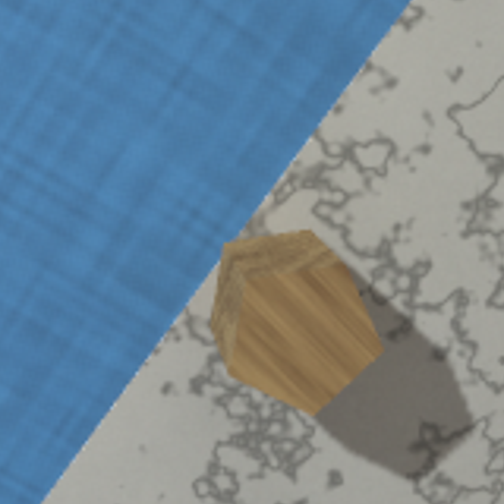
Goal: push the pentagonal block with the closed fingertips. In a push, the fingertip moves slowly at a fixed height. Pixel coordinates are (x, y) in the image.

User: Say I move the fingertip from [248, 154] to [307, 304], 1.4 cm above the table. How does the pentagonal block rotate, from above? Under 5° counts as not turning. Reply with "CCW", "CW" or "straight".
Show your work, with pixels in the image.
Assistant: In the image, it goes mostly down.
The center of mass is at [288, 314]. Projected to the push's height, it's at [284, 308].
The push's line passes right of the center of mass.
Pushing down, right of the center of mass, turns it clockwise.
Answer: CW
